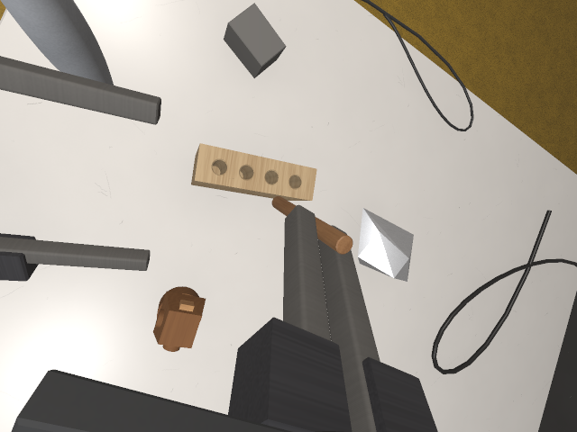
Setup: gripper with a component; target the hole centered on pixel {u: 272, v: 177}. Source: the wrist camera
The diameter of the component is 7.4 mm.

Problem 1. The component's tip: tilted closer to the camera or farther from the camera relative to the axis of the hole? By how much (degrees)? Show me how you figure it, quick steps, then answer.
Tip at (277, 202)
50 mm back along its center line: (320, 229)
If it were straight, that would be at (316, 203)
The difference has a component of 2.7 px farther from the camera
At about 2.16 px/mm, that's 2.7 / 2.16 = 1.2 mm
Its back end leans asin(1.2 / 50) = 1° that way, so its tip points closer to the camera
Answer: 1° closer

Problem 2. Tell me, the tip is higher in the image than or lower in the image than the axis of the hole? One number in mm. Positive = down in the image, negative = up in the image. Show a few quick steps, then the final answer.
Tip at (277, 202), hole at (272, 177)
Gap along the axis ≈ 9.9 mm
Pushed straight in, it lands at (272, 202)
Its miss has a component of 24.5 px down in the image
Scale that way ≈ 1.66 px/mm
Offset = 24.5 / 1.66 = 14.8 mm
Answer: 14.8

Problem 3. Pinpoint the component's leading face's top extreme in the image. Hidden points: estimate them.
(277, 196)

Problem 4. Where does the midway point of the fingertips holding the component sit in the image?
(316, 226)

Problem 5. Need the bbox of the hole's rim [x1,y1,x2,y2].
[265, 170, 278, 184]

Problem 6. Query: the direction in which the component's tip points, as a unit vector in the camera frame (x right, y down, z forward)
[-0.40, -0.28, 0.88]

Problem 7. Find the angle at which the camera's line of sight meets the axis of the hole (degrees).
18

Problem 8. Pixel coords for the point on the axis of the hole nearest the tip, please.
(277, 176)
